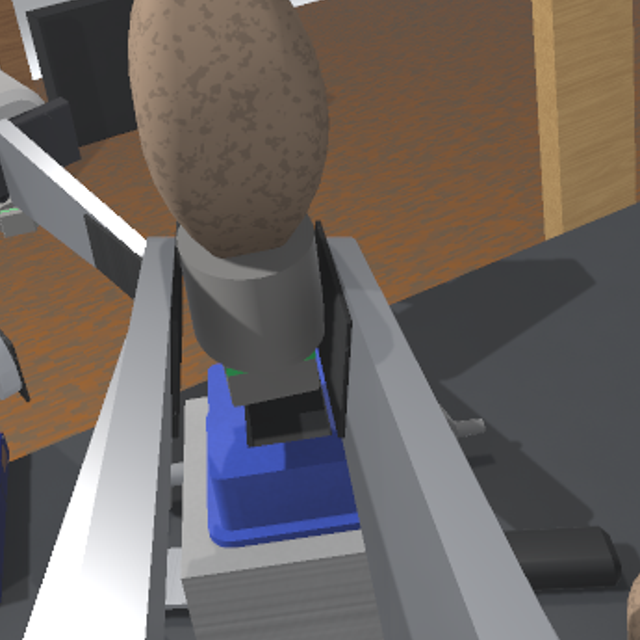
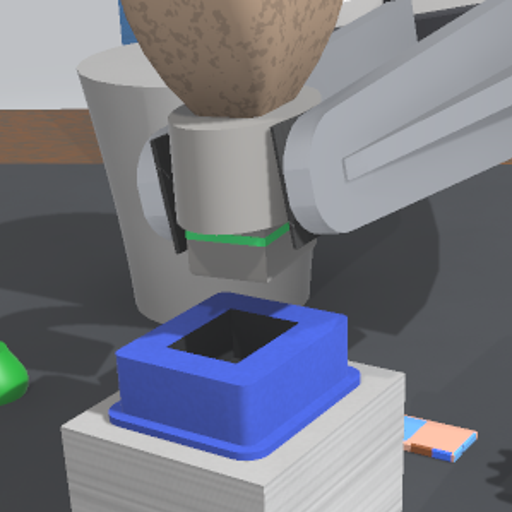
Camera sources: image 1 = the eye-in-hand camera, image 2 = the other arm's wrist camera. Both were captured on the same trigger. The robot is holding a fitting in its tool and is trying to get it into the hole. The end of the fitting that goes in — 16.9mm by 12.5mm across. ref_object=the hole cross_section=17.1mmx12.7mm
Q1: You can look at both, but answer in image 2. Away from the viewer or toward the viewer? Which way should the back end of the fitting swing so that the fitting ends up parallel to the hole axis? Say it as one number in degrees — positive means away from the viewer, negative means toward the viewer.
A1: -1

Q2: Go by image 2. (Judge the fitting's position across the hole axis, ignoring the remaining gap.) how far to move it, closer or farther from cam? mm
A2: closer, 2.5 mm

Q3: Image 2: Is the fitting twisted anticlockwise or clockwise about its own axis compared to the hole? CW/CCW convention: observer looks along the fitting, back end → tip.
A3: Anticlockwise

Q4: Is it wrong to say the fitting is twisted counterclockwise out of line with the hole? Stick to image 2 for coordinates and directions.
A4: No

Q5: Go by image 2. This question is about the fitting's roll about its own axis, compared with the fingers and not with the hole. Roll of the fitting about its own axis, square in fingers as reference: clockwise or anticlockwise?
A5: Anticlockwise

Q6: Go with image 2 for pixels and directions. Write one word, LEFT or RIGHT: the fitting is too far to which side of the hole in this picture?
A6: RIGHT

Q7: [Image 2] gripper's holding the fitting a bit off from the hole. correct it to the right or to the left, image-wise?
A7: to the left

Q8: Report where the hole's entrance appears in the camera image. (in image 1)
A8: [284, 405]

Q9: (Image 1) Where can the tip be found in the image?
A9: [266, 366]

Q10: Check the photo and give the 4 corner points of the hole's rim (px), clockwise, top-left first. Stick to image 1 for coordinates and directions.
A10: [242, 379], [317, 367], [332, 435], [247, 448]

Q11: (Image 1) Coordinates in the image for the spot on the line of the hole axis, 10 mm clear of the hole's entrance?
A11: [274, 351]

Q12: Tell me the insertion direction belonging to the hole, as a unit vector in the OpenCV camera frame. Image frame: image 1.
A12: [0.18, 0.92, 0.34]

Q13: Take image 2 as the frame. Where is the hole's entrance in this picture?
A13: [233, 334]

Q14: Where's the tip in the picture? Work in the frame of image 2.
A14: [254, 260]

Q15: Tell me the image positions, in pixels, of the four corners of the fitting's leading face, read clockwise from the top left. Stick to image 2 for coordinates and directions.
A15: [193, 275], [244, 240], [314, 247], [266, 283]

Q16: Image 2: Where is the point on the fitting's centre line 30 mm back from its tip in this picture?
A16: [242, 48]

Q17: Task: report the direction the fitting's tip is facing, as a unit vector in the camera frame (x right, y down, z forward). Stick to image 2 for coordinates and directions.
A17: [0.07, 0.87, 0.49]

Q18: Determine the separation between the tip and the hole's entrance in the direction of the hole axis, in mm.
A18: 10.5 mm

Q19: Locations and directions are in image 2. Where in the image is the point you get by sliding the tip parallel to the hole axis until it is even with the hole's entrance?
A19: [257, 327]

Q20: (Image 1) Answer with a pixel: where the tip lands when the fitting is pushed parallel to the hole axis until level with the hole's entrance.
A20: [276, 424]
